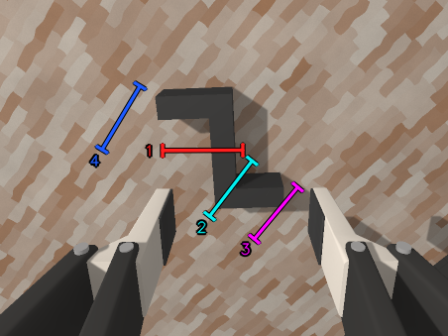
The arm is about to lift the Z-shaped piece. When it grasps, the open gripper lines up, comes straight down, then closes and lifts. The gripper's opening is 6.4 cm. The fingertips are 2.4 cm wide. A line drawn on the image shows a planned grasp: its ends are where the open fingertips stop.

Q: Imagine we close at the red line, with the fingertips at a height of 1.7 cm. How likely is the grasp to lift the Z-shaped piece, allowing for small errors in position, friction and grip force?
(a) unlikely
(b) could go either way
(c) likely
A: c
